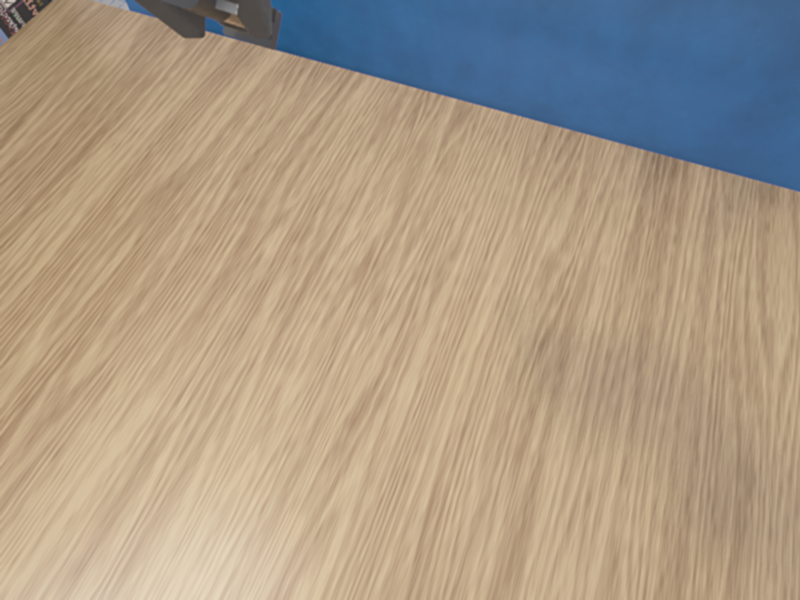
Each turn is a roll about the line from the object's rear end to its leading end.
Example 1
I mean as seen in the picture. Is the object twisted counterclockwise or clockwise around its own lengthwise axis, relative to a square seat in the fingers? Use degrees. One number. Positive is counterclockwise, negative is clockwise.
-17
